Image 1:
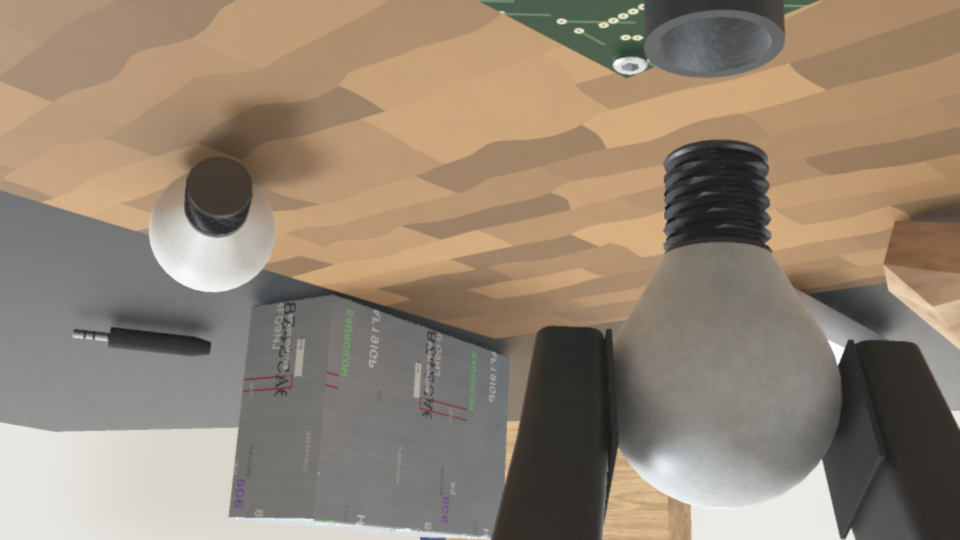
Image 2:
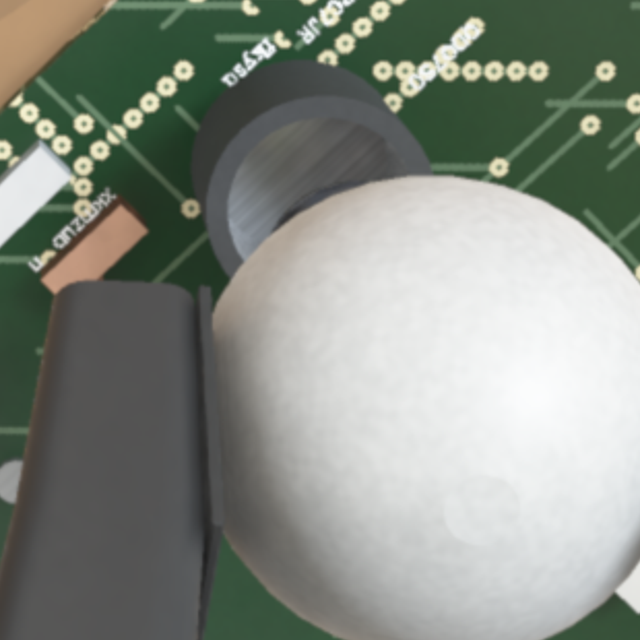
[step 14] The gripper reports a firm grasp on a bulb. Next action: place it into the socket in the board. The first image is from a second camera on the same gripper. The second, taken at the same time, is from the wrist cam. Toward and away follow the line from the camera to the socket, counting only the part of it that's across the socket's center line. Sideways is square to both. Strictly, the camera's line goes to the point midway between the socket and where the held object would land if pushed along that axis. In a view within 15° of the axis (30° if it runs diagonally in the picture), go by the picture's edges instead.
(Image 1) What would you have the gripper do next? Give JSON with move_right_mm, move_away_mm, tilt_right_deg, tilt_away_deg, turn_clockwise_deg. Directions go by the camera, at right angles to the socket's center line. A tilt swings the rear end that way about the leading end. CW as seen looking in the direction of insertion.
{"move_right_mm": -0.1, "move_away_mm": -0.1, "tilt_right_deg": 0, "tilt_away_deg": 0, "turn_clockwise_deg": 0}
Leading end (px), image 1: (715, 158)
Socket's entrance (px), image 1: (713, 46)
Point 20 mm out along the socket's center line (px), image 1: (715, 182)
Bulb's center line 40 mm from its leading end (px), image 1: (720, 461)
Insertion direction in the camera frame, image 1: [0.05, -0.96, 0.27]
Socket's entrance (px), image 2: (321, 208)
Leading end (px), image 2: (351, 266)
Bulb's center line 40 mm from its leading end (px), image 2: (461, 470)
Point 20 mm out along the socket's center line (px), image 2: (360, 280)
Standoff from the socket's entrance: 16.6 mm
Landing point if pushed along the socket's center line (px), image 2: (320, 207)
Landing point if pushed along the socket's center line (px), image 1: (714, 46)
